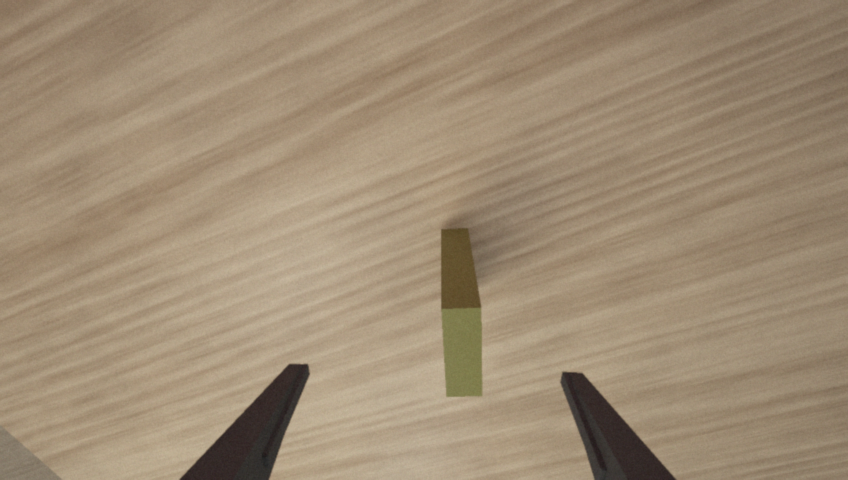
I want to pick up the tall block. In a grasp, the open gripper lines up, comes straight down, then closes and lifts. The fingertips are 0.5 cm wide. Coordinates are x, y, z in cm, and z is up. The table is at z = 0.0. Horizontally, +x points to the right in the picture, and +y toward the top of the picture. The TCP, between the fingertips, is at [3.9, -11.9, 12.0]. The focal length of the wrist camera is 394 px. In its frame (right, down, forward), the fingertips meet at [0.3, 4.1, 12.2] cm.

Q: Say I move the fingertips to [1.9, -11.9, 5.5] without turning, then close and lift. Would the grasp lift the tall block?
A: No.

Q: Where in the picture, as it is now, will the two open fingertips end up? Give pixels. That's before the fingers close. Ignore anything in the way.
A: [310, 270] and [478, 274]
